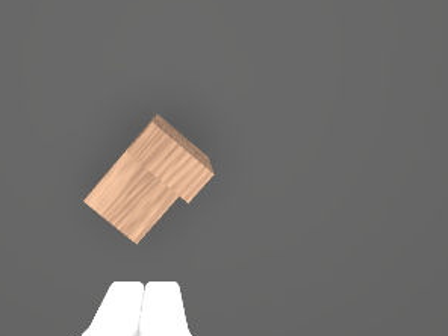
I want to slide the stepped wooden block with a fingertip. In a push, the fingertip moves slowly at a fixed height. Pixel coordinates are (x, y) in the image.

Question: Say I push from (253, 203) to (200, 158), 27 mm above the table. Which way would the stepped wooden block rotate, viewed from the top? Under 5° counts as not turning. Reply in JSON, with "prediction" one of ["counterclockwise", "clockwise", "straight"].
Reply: {"prediction": "counterclockwise"}
